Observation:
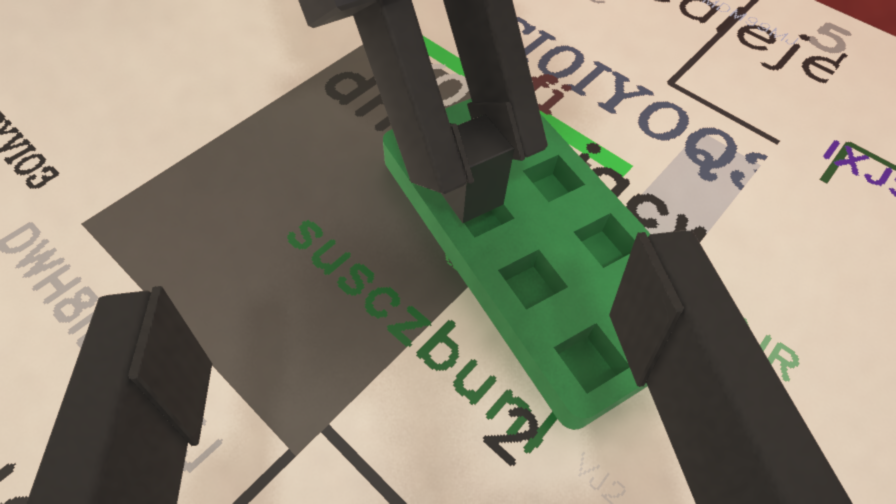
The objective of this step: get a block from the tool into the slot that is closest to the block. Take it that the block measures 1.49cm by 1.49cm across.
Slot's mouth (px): (482, 210)
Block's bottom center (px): (470, 197)
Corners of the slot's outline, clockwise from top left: (449, 203), (489, 185), (514, 218), (474, 237)
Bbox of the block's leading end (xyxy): [438, 172, 503, 224]
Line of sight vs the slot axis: 36.5 degrees
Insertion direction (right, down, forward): [-0.03, 0.53, 0.85]
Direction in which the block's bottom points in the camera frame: [-0.03, 0.53, 0.85]
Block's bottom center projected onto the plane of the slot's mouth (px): (468, 215)
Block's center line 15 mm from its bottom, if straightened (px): (474, 166)
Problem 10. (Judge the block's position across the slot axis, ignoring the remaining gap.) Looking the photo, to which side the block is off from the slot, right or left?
Left
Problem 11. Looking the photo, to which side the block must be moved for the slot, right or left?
Right
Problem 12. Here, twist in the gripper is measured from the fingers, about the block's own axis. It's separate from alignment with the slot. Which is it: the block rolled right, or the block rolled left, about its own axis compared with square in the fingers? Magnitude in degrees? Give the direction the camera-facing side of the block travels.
0.0 degrees
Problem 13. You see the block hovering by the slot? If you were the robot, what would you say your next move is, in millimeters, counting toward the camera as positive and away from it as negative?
-2.5 mm
